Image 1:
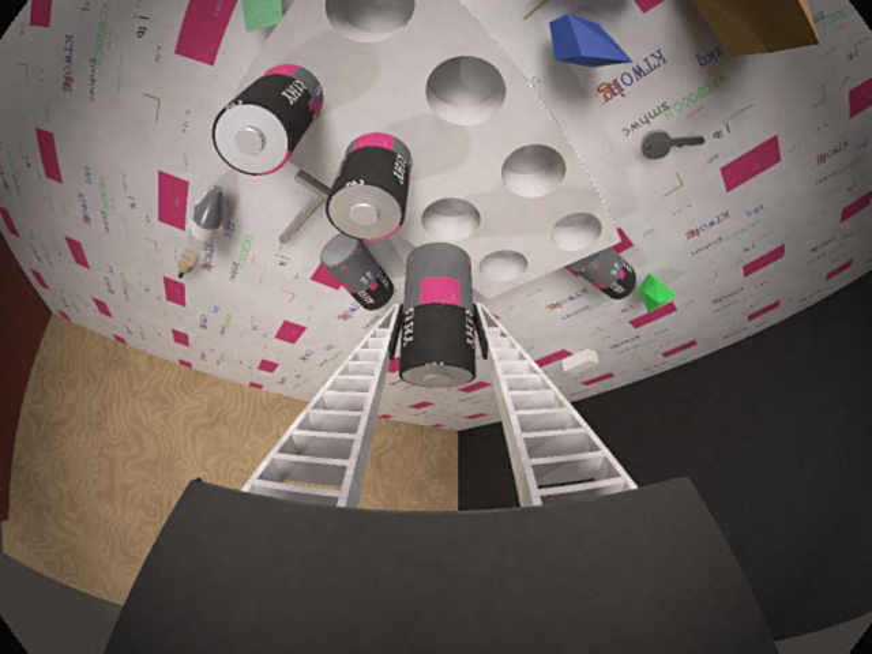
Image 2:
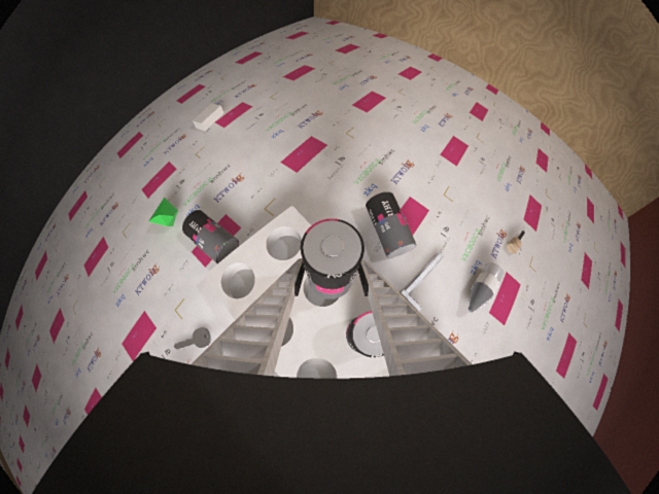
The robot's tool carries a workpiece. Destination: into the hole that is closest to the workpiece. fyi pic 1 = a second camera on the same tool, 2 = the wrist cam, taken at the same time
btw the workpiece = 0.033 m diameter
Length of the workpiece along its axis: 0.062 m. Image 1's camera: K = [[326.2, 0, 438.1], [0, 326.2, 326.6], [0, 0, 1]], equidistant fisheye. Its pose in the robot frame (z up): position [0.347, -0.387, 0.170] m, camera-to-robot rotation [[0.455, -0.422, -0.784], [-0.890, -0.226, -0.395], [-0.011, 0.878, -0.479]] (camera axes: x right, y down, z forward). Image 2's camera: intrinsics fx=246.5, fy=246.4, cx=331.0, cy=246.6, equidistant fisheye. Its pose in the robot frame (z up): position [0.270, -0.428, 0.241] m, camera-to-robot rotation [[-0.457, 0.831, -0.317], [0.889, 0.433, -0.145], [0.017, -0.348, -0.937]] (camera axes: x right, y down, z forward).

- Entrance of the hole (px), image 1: (451, 220)
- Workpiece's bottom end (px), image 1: (438, 262)
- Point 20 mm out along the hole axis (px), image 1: (451, 245)
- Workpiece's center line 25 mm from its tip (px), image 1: (438, 304)
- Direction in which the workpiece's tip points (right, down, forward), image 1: [0.01, -0.89, 0.45]
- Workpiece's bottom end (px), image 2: (330, 277)
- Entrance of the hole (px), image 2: (322, 287)
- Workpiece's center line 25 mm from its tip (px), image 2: (331, 267)
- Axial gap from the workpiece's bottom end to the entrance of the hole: 30.5 mm
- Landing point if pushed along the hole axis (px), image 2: (330, 285)
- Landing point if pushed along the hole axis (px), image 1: (439, 222)
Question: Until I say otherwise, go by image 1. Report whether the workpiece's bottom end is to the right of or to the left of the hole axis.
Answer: Left
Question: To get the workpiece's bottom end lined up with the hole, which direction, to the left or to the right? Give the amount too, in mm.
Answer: 6.7 mm right
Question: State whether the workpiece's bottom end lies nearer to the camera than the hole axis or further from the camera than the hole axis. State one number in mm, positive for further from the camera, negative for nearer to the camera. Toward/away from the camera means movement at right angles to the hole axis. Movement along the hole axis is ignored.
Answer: 1.7
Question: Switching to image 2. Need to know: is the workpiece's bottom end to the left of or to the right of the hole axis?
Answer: Right
